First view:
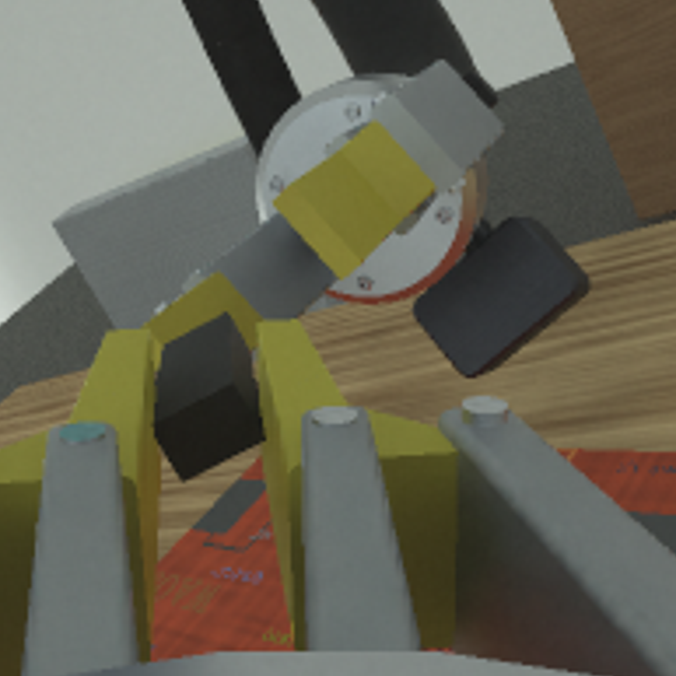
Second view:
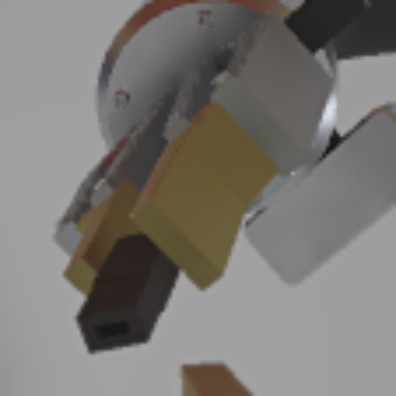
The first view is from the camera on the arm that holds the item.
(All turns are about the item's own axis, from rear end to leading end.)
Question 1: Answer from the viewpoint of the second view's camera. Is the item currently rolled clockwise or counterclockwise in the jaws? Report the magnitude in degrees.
Clockwise, 25°
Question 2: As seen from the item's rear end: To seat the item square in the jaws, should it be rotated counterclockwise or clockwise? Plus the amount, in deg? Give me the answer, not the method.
Clockwise, 25°
